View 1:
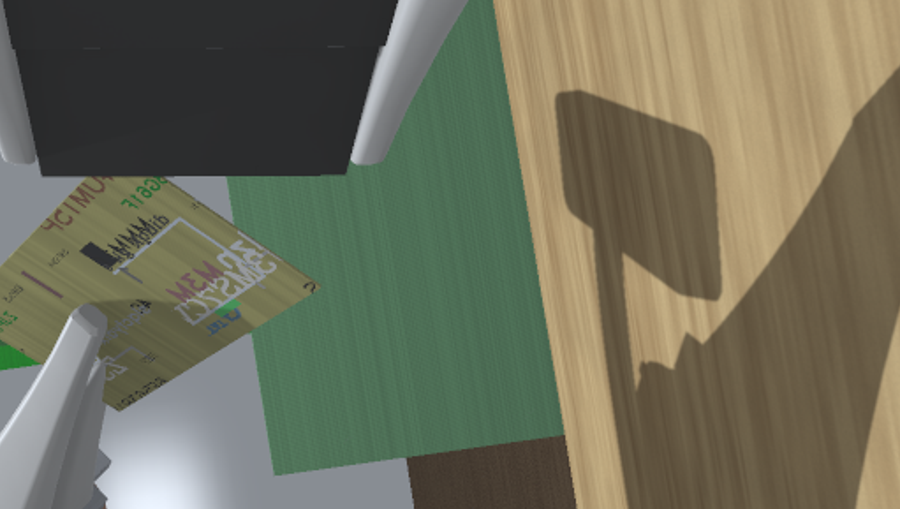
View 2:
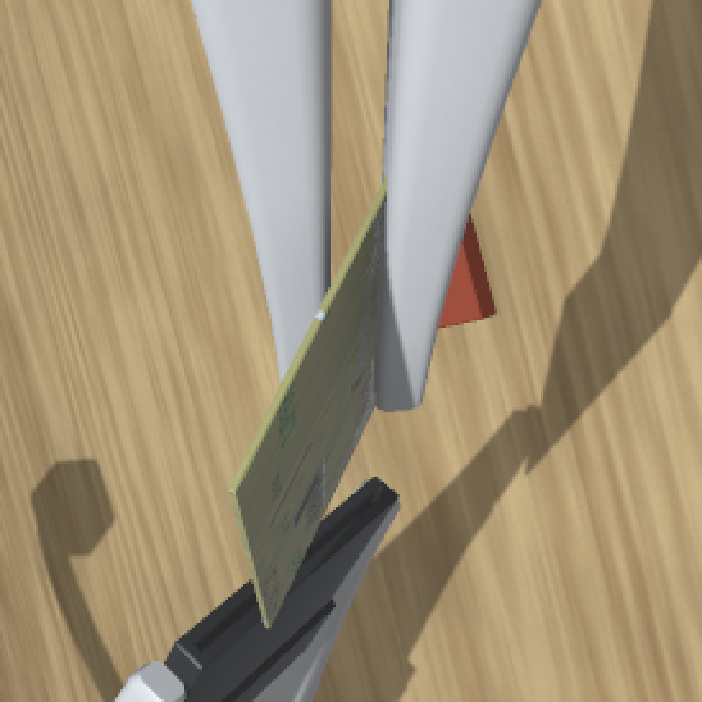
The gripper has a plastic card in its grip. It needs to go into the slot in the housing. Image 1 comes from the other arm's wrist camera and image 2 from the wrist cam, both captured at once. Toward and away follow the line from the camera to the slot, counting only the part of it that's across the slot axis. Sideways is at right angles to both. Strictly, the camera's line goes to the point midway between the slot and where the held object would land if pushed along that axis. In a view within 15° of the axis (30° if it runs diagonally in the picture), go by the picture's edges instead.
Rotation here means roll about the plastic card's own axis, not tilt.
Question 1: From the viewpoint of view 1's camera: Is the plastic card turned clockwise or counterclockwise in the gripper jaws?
counterclockwise

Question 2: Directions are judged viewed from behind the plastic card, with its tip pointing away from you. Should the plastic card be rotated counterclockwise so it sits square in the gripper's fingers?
yes

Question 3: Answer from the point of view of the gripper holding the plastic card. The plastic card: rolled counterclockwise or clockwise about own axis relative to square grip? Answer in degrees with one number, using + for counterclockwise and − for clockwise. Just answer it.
-25.8
